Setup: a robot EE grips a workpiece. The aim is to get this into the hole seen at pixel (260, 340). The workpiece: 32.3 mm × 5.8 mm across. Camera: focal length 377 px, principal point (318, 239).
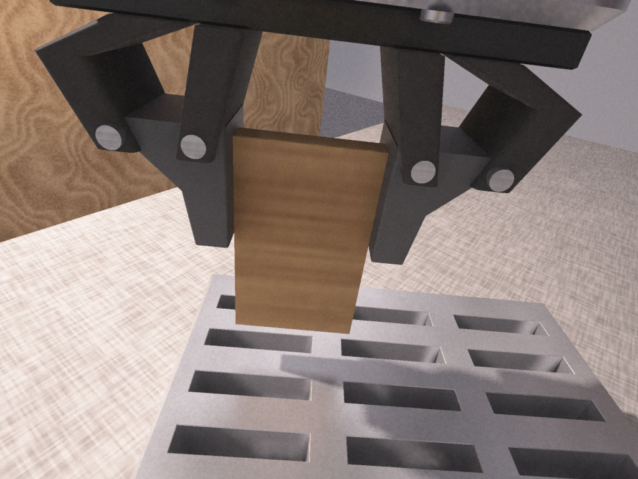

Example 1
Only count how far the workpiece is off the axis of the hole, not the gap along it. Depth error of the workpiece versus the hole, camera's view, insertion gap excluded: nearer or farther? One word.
nearer
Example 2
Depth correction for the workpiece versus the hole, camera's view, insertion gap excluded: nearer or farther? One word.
farther
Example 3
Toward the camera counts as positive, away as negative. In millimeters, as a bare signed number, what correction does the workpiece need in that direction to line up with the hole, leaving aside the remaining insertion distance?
-5
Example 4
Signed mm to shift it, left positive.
10 mm
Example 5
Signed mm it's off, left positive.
-10 mm
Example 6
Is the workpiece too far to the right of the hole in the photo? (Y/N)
Y
